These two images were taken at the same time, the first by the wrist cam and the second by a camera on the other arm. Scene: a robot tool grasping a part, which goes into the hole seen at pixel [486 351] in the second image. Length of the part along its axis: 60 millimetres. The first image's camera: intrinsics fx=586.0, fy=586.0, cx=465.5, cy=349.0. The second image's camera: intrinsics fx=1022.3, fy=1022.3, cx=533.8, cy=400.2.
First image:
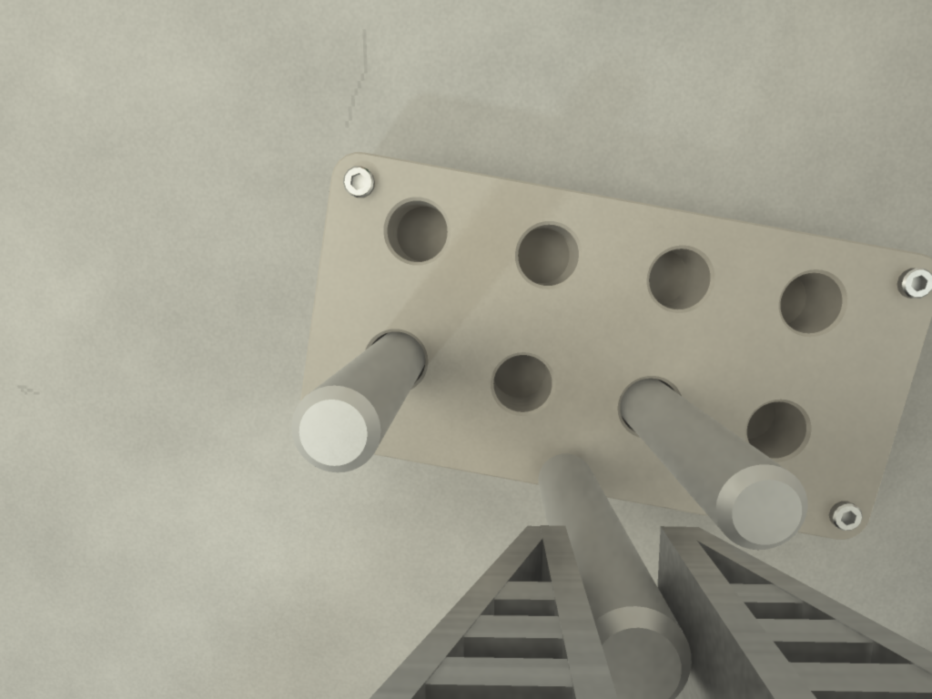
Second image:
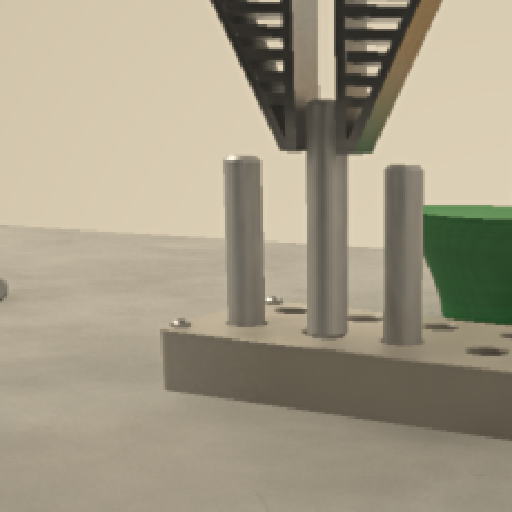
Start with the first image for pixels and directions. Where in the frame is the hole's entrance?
(778, 431)
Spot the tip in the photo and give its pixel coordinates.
(564, 478)
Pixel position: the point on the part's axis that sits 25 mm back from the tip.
(583, 526)
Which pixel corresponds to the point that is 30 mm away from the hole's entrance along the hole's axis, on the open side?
(882, 492)
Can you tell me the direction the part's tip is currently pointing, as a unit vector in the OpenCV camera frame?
[0.06, -0.07, 1.00]
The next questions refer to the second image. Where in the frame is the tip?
(327, 337)
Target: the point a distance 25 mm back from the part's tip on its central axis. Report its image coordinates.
(327, 241)
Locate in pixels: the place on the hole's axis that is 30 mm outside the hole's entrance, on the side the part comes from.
(490, 237)
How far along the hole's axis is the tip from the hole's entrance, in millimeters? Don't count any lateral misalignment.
2 mm
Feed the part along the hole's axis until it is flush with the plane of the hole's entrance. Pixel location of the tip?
(327, 346)
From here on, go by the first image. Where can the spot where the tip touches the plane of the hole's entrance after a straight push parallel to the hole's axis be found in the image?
(563, 474)
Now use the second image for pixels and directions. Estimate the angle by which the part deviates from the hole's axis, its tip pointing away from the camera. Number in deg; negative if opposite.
-5
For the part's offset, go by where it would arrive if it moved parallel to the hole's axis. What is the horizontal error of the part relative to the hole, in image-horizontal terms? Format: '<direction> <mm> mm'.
left 42 mm
